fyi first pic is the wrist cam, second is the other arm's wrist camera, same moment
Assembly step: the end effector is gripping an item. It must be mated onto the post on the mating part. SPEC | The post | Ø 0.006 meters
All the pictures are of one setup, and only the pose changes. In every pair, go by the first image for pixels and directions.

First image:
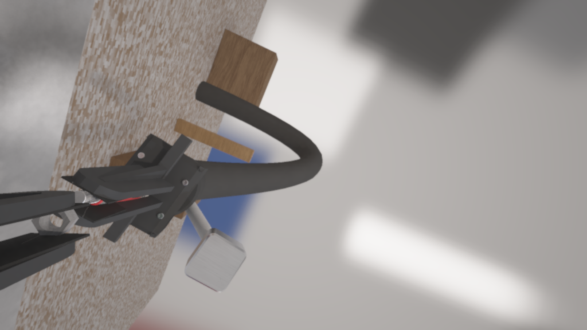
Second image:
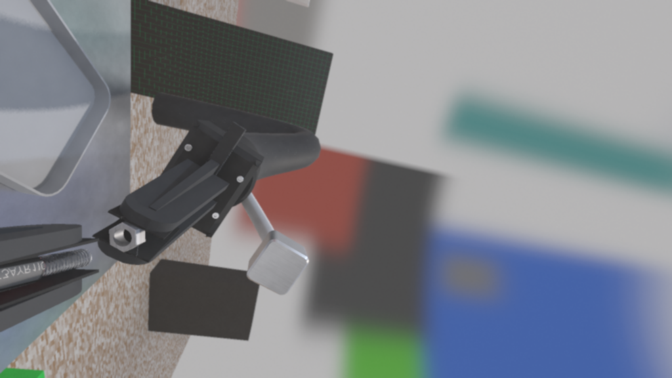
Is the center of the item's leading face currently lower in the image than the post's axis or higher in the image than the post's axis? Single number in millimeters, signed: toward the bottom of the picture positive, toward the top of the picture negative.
7
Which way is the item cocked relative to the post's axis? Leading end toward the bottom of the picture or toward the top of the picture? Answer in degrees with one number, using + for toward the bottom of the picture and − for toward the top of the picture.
-6.0
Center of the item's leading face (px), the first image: [61, 217]
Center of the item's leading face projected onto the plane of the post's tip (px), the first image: [77, 214]
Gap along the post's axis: 11 mm

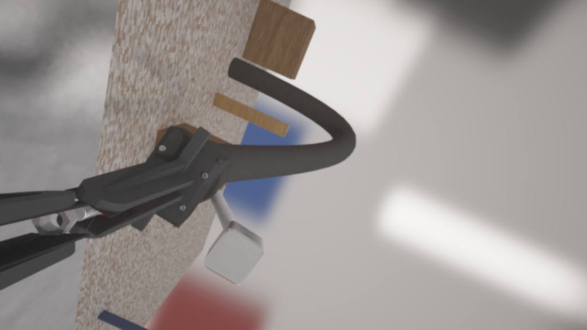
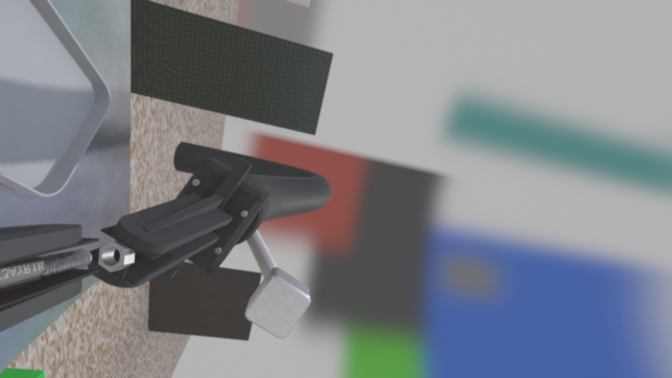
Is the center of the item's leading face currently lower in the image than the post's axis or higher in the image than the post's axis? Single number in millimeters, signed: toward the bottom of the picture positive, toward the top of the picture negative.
-1
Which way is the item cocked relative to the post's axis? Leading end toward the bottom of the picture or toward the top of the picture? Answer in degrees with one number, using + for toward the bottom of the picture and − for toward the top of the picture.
-1.4
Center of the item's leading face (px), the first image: [61, 217]
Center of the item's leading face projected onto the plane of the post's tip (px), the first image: [81, 211]
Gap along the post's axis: 11 mm
